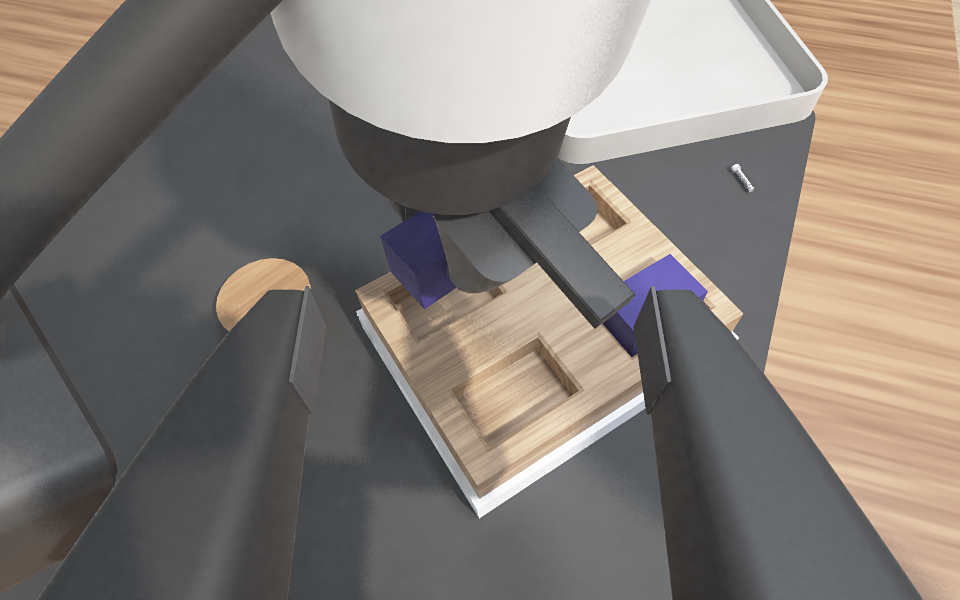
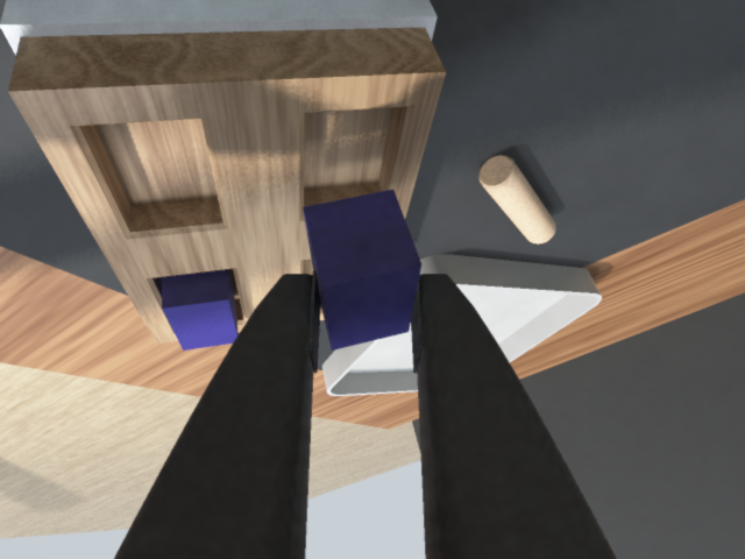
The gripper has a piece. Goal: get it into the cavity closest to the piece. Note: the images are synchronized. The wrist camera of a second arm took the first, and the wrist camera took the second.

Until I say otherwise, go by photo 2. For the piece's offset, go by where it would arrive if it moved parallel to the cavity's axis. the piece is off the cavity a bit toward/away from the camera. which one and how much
toward, 1.5 mm

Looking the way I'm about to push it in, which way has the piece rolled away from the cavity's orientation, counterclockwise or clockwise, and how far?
Counterclockwise, 6°.

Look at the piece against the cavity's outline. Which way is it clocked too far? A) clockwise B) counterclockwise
B

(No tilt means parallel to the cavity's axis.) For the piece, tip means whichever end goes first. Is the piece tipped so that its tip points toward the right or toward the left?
Its tip points toward the left.

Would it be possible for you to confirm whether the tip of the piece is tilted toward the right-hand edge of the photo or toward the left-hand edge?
It is tilted toward the left-hand edge.

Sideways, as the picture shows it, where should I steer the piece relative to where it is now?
Further right

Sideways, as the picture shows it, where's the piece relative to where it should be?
Too far left
